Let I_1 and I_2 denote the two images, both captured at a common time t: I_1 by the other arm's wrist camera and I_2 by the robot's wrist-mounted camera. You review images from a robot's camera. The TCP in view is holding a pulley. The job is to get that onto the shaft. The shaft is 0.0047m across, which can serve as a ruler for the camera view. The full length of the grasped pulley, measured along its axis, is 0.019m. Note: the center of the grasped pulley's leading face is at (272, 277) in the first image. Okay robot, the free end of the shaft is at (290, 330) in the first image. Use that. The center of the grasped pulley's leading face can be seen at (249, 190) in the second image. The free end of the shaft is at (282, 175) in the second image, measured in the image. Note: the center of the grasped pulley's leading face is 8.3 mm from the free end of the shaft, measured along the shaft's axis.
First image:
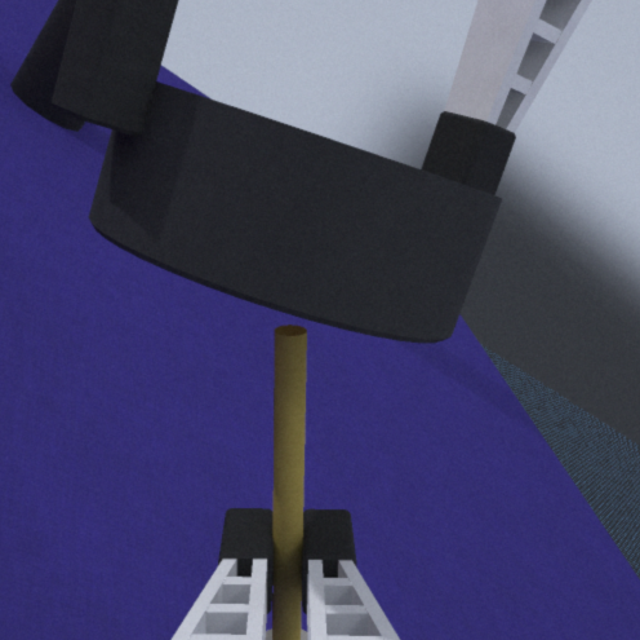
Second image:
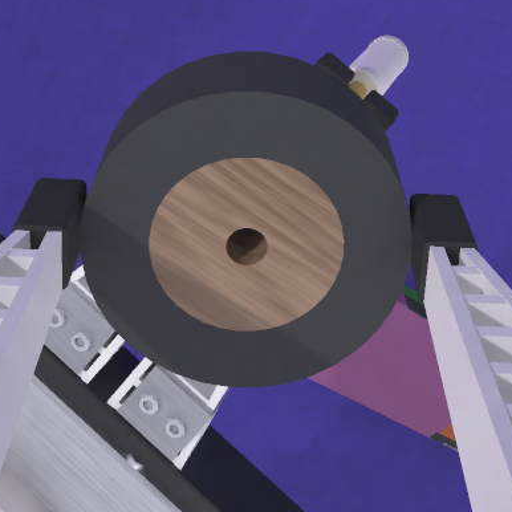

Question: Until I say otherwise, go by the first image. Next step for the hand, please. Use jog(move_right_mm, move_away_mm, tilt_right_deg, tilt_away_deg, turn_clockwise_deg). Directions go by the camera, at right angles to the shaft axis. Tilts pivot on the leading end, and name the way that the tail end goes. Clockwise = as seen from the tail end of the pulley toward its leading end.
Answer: jog(2.6, 1.8, -17, -9, 0)
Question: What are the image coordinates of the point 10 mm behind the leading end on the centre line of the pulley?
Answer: (295, 206)
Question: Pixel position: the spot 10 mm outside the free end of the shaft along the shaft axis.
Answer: (291, 261)
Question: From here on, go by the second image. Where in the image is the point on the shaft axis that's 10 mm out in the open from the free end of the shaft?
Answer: (263, 196)
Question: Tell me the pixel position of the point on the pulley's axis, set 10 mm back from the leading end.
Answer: (248, 217)
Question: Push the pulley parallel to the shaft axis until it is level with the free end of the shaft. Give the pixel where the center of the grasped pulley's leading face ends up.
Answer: (265, 173)
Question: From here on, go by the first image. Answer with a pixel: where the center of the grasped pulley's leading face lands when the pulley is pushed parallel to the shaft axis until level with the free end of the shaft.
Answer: (272, 334)
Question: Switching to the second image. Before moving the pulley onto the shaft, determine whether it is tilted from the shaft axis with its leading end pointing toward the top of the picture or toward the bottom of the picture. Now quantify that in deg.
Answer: up, 3°
